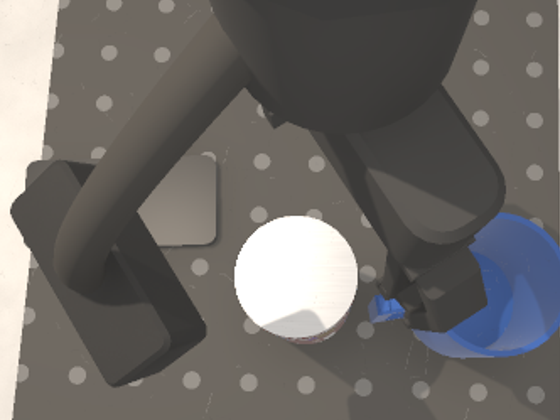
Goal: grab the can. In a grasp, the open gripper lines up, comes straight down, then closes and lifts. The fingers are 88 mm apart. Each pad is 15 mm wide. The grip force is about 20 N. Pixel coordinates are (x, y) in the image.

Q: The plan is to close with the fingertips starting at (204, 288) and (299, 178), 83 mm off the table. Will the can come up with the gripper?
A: No
